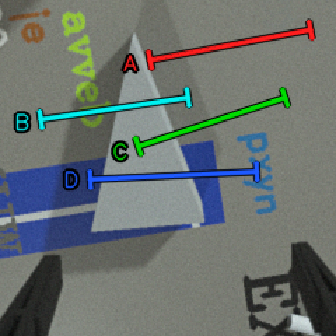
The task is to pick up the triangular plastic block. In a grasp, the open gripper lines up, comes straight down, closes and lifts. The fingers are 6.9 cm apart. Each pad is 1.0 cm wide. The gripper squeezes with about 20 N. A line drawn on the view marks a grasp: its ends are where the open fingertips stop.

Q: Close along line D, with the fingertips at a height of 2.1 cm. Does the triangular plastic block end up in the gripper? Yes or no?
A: No
